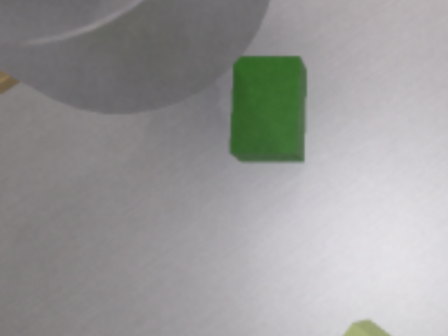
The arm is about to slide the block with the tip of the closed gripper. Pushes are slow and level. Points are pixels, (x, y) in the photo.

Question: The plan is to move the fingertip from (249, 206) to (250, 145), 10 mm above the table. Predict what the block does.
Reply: It slides, and turns clockwise by about 10° (seen from above).
